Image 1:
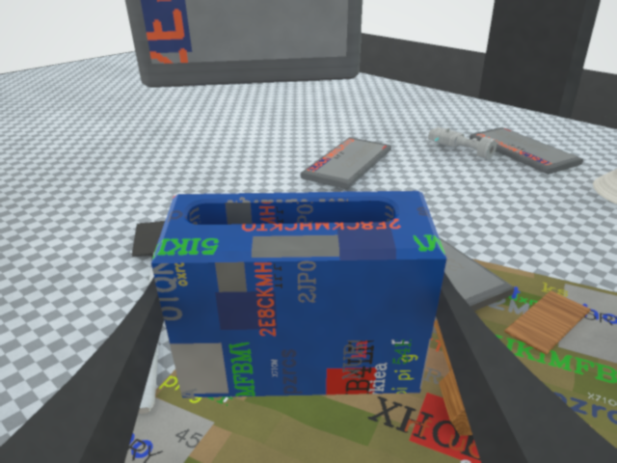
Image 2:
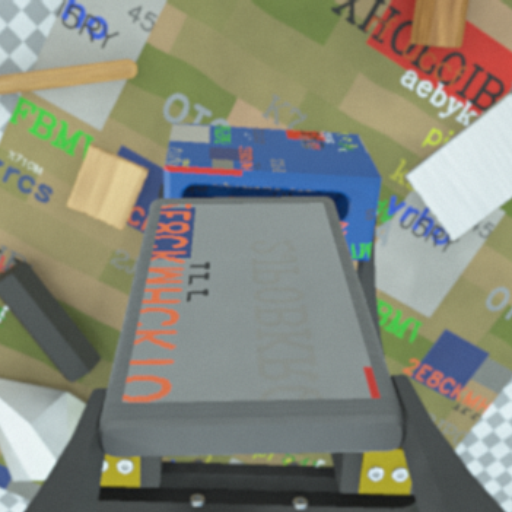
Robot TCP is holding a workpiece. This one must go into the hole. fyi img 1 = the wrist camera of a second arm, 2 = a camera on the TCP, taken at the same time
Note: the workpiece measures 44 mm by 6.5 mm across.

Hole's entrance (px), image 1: [291, 210]
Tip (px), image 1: [252, 79]
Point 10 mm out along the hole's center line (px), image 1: [290, 170]
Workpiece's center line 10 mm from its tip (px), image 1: [248, 28]
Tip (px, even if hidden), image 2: [242, 209]
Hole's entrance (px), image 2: [266, 204]
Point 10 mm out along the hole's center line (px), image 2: [267, 218]
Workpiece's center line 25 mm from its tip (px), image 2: [244, 251]
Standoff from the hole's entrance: 27 mm
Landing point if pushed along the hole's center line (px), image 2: [240, 173]
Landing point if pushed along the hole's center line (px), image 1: [259, 190]

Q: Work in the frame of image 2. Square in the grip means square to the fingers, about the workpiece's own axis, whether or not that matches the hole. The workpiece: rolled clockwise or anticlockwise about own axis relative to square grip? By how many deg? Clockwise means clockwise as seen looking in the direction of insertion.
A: 1.9° clockwise

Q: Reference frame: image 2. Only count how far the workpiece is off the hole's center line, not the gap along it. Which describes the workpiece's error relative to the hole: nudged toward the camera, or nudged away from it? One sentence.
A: It's nudged toward the camera.

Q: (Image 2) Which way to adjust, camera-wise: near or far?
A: Far.

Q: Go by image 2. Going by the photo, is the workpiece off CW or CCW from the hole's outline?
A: It's off 4.1° CCW.

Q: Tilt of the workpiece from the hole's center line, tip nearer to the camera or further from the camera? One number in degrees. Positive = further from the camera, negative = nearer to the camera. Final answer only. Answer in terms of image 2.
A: 0.2

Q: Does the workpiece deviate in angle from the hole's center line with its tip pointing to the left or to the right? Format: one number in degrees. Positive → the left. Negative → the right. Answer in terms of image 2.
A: -0.3
